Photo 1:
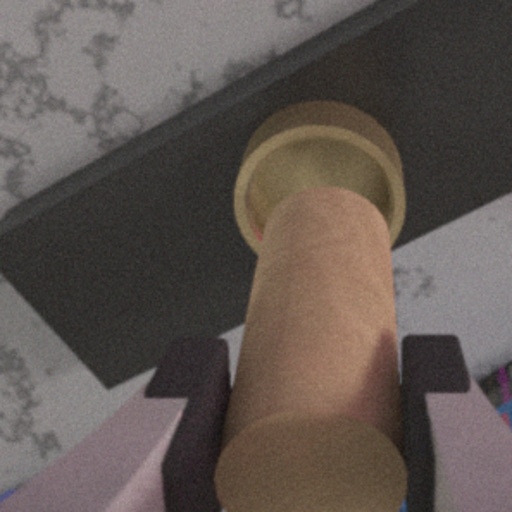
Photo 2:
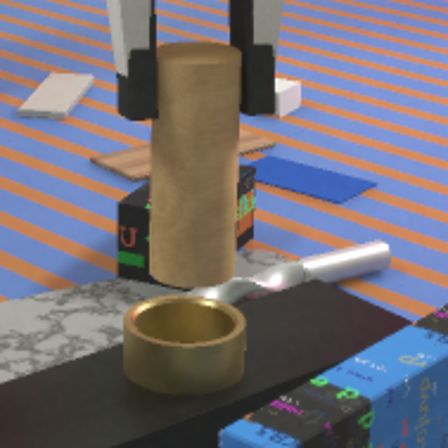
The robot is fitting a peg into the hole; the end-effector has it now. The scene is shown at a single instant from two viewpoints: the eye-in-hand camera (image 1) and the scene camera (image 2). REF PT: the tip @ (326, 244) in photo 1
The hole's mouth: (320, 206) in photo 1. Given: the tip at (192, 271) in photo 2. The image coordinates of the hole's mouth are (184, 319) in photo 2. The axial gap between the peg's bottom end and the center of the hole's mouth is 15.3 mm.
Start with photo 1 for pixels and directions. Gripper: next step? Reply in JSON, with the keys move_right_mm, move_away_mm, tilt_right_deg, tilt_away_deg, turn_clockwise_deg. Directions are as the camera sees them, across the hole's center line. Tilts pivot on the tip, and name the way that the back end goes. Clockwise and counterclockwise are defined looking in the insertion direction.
{"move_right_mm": -1.8, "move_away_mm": -0.5, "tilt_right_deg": 0, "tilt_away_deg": 0, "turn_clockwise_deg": 0}
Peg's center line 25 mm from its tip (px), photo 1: (322, 315)
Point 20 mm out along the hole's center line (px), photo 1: (316, 253)
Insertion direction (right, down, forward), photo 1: [-0.03, -0.51, 0.86]
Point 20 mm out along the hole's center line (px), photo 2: (185, 255)
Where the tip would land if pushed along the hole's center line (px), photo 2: (190, 320)
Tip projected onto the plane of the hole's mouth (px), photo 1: (328, 209)
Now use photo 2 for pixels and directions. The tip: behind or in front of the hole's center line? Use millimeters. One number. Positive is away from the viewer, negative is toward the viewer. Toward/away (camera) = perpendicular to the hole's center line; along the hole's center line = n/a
0
